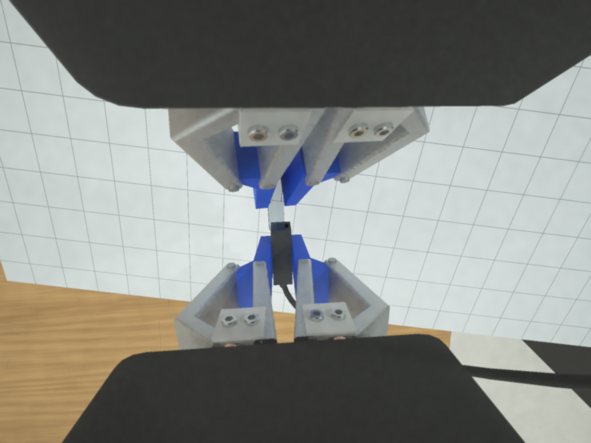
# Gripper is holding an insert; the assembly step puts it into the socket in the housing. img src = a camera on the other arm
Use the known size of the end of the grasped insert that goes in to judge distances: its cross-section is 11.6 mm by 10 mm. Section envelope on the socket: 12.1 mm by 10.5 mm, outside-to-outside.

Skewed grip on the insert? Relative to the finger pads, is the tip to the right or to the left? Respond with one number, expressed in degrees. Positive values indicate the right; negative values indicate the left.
0

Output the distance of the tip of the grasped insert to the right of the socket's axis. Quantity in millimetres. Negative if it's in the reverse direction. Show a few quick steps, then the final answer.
Tip at (277, 228), socket at (280, 225)
Gap along the axis ≈ 0.4 mm
Pushed straight in, it lands at (277, 228)
Its miss has a component of 3.8 px to the left
Scale that way ≈ 1.53 px/mm
Offset = 3.8 / 1.53 = 2.5 mm
So: -2.5

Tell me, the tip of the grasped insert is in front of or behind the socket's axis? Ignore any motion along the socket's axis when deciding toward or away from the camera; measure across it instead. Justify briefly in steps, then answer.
Tip at (277, 228), socket at (280, 225)
Gap along the axis ≈ 0.4 mm
Pushed straight in, it lands at (277, 228)
Its miss has a component of 2.9 px toward the viewer
Scale that way ≈ 0.58 px/mm
Offset = 2.9 / 0.58 = 5.0 mm
So: in front

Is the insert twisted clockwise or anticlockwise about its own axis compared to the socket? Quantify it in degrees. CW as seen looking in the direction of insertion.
1° clockwise
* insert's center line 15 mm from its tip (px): (275, 206)
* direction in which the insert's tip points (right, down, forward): [0.02, 0.93, 0.36]
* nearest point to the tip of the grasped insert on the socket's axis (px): (280, 225)
